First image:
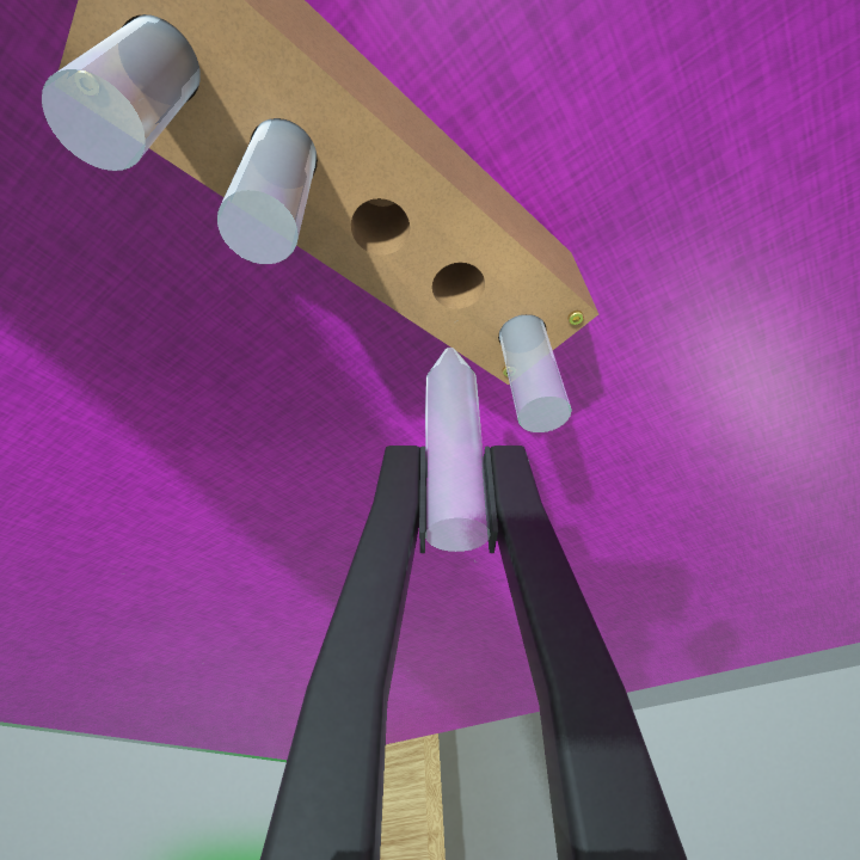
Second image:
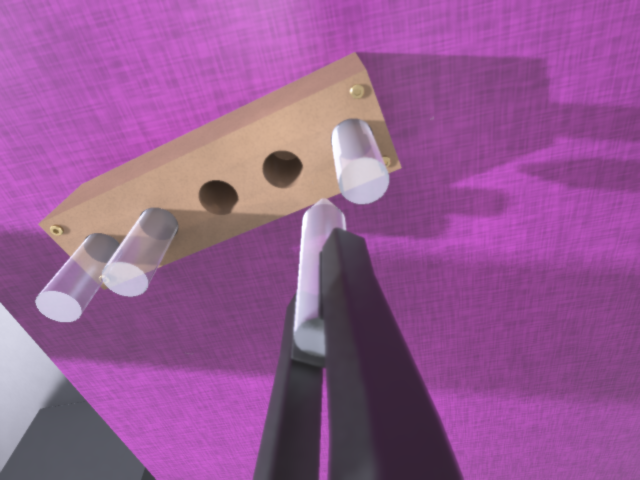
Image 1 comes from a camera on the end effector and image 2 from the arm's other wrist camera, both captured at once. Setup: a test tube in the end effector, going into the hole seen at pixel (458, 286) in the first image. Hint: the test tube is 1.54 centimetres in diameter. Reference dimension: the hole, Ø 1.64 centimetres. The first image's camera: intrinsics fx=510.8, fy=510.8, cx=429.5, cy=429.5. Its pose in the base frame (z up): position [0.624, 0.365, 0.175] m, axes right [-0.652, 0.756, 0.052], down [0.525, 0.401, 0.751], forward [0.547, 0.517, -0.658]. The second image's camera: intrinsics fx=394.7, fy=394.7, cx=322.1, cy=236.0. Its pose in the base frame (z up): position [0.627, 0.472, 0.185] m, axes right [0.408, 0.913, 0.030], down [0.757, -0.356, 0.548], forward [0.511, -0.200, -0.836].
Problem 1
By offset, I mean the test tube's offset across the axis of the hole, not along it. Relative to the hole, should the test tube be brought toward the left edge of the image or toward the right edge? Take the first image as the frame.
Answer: It should be brought toward the right edge.
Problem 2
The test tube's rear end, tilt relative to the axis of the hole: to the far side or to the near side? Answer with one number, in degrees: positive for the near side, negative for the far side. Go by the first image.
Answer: 1
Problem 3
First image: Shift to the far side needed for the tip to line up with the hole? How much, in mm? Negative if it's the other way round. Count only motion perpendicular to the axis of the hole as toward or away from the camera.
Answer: -18.5
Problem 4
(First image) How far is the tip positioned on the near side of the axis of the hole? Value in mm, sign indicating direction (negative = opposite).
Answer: -18.5
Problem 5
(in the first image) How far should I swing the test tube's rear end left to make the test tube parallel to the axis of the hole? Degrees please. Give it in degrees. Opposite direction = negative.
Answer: -3
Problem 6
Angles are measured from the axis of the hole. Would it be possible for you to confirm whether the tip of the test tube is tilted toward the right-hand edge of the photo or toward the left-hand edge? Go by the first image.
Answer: It is tilted toward the right-hand edge.
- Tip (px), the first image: [450, 352]
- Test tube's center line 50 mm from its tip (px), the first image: [455, 476]
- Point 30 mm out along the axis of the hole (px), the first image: [468, 349]
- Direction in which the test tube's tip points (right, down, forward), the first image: [0.00, -0.74, 0.67]
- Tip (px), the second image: [324, 202]
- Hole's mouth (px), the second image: [282, 169]
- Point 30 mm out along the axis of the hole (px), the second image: [278, 206]
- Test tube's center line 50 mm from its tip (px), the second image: [324, 290]
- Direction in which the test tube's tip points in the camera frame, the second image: [0.00, -0.58, 0.81]
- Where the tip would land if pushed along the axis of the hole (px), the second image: [323, 193]
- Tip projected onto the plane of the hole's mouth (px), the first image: [448, 336]
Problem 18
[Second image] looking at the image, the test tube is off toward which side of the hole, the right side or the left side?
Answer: the right side
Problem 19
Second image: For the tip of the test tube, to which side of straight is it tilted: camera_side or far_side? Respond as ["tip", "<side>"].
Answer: ["tip", "camera_side"]
